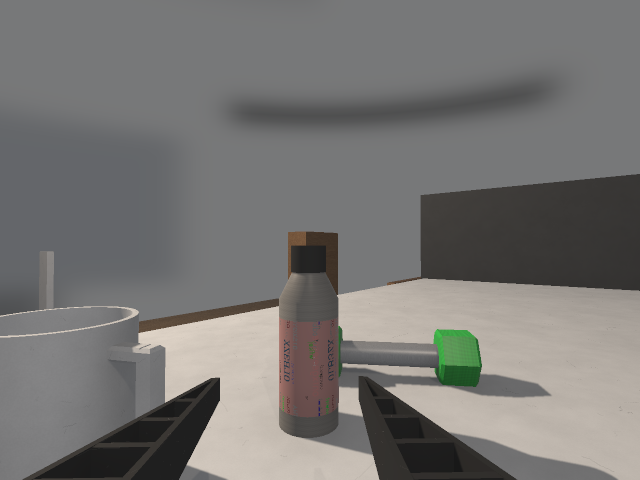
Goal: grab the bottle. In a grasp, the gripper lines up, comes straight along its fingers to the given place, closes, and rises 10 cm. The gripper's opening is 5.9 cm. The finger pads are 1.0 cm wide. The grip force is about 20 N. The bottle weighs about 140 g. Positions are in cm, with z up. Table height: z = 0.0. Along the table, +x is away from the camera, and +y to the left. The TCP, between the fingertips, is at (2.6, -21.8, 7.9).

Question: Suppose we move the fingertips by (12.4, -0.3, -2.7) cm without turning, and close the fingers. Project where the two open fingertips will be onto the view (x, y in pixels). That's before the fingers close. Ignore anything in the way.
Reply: (270, 358) and (345, 357)

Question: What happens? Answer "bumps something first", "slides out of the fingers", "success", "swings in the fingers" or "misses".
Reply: success
